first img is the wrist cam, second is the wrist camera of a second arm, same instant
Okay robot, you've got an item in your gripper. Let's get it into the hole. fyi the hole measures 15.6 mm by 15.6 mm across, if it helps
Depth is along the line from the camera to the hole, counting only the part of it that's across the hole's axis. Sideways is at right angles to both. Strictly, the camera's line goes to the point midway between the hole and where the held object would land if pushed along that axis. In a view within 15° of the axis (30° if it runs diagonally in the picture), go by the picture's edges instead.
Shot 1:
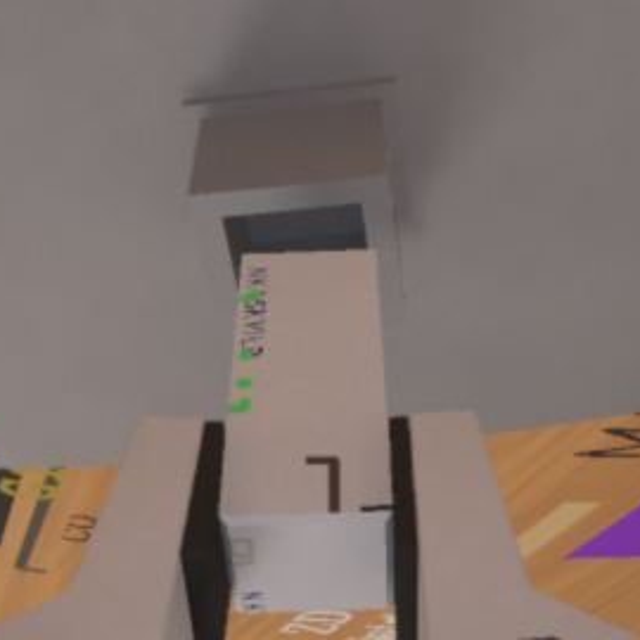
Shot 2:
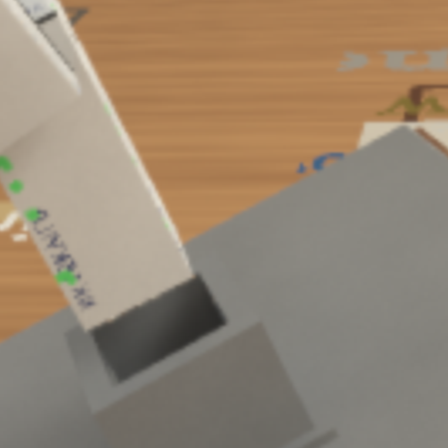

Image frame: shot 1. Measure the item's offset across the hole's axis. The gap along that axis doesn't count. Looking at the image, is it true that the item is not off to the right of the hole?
No
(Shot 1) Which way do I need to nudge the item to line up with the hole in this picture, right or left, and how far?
Left, 1.3 mm
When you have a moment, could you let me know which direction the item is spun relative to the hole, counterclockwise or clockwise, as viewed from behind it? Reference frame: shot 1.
Clockwise
